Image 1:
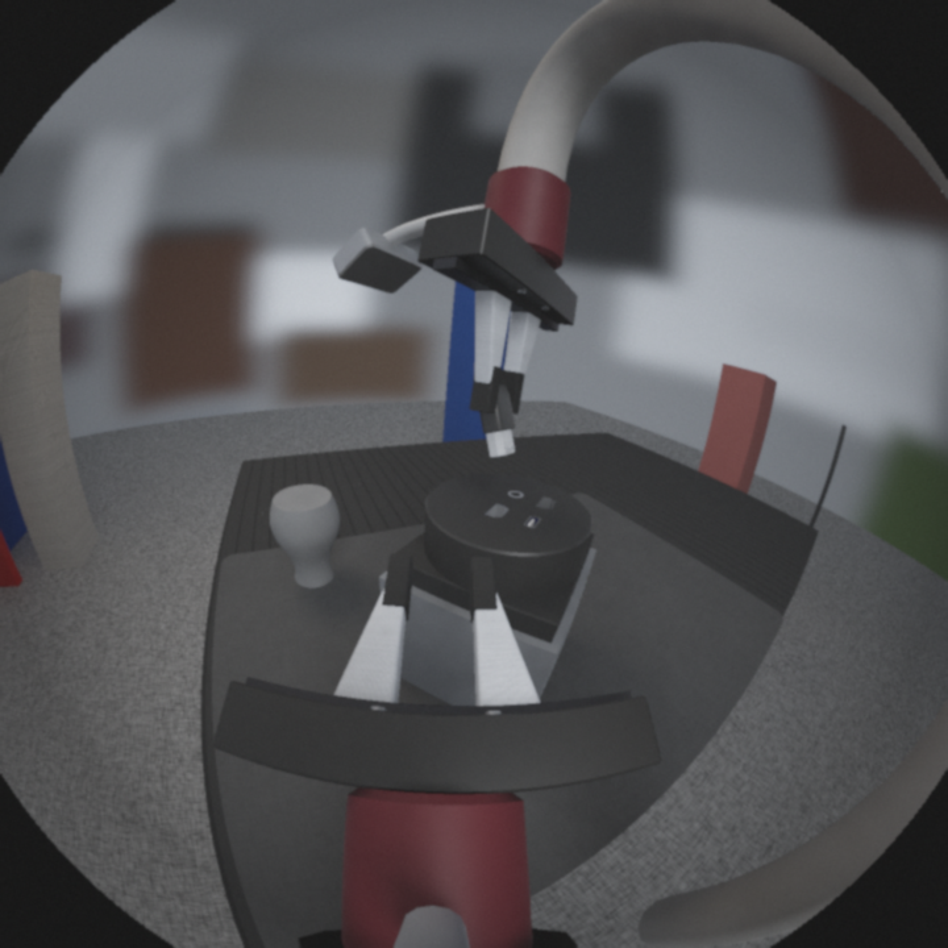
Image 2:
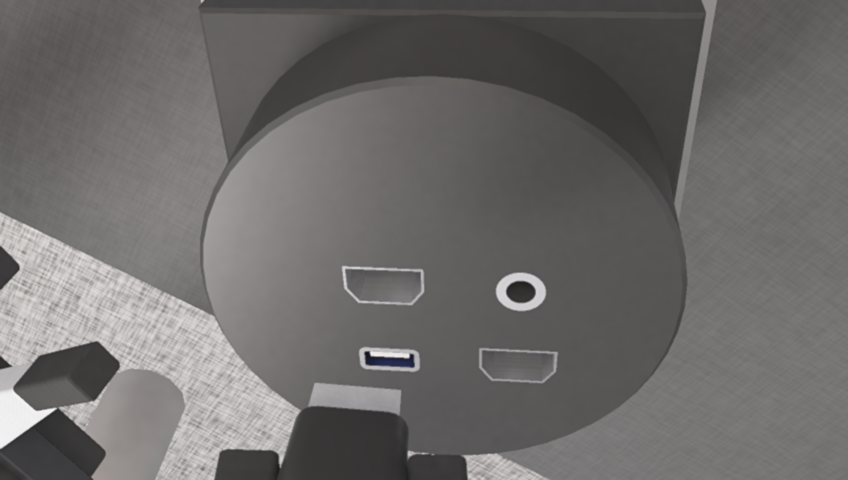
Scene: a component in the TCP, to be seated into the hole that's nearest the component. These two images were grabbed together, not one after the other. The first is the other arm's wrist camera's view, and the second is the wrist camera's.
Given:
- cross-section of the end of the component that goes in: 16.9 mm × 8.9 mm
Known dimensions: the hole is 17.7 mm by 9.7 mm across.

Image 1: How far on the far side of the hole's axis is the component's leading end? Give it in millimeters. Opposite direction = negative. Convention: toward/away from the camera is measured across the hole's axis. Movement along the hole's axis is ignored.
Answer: 0

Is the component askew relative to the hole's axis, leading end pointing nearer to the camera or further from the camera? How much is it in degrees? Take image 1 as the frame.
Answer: 13.6° nearer

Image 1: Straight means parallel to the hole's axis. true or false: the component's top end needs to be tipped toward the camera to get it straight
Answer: true

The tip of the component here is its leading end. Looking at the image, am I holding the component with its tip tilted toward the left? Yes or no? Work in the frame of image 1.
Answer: No

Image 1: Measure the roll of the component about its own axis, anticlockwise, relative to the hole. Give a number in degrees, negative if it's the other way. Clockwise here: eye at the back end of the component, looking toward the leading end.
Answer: -5.9

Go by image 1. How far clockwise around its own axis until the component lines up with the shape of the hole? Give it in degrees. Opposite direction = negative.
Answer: -5.9
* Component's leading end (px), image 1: [503, 454]
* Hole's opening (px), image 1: [498, 511]
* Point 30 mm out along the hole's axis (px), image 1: [503, 467]
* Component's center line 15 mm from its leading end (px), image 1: [499, 429]
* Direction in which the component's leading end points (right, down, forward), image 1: [0.18, 0.98, 0.11]
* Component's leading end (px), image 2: [356, 406]
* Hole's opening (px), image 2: [383, 286]
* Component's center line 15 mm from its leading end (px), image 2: [350, 444]
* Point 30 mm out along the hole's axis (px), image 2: [363, 379]
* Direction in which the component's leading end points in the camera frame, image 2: [0.00, -0.28, 0.96]
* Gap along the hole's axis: 38 mm
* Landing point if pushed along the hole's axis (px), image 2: [383, 282]
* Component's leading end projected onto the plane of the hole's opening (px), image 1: [496, 510]
